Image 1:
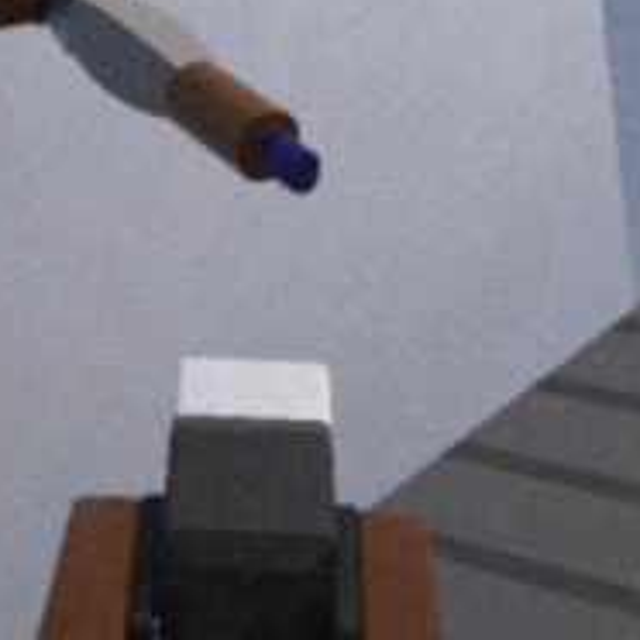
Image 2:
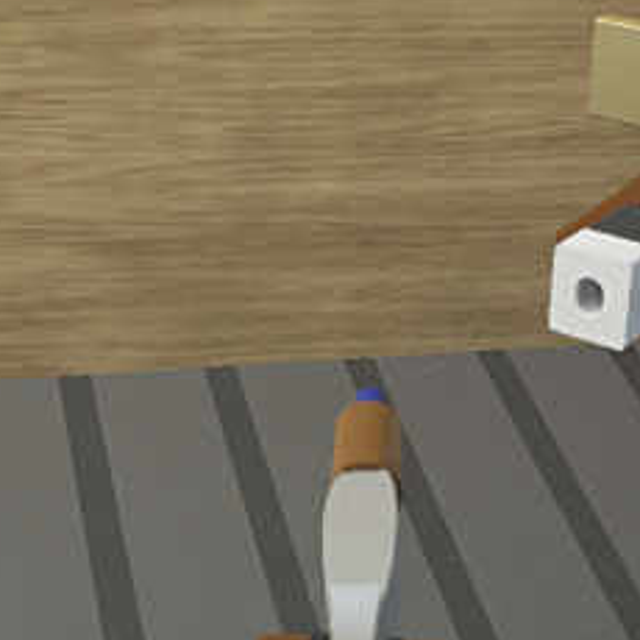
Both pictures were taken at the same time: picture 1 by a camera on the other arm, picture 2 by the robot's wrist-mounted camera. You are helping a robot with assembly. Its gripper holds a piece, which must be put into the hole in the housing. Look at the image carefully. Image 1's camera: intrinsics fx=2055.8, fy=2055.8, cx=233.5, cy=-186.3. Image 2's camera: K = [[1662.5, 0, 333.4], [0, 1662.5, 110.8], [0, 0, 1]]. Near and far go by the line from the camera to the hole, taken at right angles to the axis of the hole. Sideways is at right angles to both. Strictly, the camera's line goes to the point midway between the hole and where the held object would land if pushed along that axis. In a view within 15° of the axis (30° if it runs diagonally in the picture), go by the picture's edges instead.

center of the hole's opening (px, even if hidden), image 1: (249, 435)
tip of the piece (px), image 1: (306, 174)
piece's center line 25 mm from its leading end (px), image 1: (182, 84)
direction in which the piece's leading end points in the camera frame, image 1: [0.52, 0.26, -0.81]
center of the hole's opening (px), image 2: (589, 297)
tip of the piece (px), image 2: (370, 404)
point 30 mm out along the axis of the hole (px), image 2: (482, 368)
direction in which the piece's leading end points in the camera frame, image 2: [0.05, -0.28, 0.96]
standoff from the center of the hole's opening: 47.9 mm
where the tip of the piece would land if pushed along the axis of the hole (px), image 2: (556, 286)
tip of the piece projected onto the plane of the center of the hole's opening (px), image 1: (316, 436)
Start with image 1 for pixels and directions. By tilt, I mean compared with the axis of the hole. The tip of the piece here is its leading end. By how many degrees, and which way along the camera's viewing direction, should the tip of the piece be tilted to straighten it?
3° toward the camera
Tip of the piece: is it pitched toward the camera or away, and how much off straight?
Away, 3°
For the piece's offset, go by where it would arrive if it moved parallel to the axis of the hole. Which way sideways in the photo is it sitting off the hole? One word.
right
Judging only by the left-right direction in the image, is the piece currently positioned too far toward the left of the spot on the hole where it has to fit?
No
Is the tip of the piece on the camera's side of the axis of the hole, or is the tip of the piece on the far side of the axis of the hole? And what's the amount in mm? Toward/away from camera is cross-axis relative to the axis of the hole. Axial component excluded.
0.1 mm to the far side
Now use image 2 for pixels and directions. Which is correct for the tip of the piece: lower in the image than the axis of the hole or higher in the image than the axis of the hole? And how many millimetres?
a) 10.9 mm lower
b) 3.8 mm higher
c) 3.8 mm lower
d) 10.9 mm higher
b
